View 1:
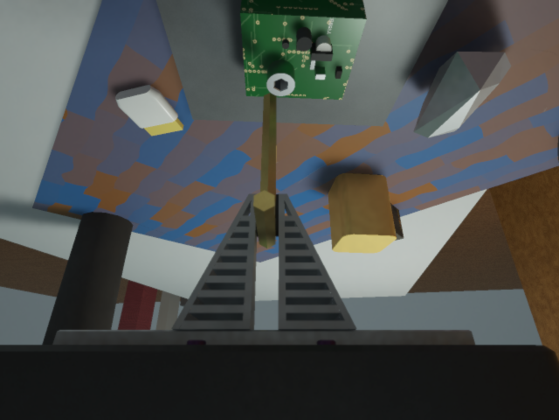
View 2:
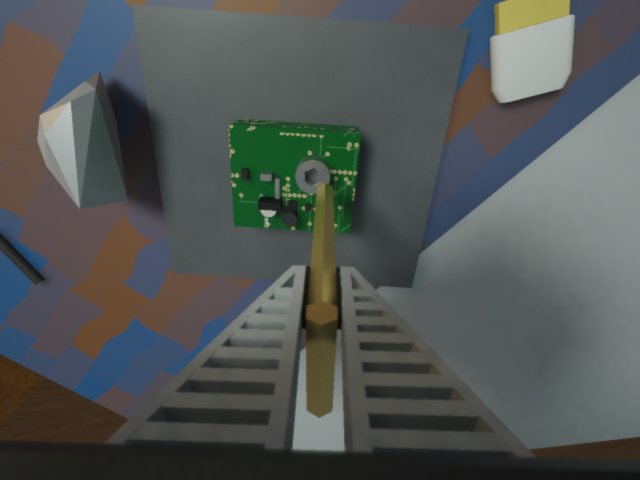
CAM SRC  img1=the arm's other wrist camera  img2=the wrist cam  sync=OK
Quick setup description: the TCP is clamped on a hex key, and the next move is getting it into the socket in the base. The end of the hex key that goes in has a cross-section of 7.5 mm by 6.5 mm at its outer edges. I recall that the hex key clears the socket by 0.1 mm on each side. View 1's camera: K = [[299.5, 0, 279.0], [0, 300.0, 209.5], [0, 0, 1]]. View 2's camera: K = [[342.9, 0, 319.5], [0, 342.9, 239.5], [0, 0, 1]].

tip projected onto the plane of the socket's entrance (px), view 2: [325, 182]
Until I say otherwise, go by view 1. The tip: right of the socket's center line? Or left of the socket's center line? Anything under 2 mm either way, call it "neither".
left
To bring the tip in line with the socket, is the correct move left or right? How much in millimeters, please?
right, 5 mm
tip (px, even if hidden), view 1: [270, 98]
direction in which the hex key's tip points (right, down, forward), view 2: [0.02, -0.50, 0.87]
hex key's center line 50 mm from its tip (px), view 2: [323, 257]
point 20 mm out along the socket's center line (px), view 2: [310, 192]
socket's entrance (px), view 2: [312, 177]
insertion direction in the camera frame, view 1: [0.01, -0.90, 0.43]
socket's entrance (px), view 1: [280, 85]
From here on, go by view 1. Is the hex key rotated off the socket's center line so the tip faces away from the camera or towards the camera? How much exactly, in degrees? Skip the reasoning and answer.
away, 3.3°
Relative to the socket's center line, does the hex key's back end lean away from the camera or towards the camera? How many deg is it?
towards, 3.3°
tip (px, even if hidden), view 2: [324, 190]
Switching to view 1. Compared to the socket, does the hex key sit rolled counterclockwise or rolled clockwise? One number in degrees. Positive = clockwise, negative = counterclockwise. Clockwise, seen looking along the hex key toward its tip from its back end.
-2.6
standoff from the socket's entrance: 11 mm
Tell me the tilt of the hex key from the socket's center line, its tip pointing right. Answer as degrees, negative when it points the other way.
-0.2
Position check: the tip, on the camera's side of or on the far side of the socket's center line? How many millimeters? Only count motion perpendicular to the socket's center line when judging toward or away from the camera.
camera's side, 2 mm
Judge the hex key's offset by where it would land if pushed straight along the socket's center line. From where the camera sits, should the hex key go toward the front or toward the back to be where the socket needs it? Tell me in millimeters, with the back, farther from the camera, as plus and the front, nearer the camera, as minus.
+2 mm
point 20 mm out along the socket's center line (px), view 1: [280, 113]
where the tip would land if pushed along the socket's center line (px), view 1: [270, 81]
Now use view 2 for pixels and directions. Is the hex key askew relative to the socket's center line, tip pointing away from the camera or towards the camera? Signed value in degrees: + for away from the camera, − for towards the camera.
-3.3
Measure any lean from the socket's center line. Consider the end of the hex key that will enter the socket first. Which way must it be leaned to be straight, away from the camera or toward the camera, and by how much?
Away from the camera, 3.3°
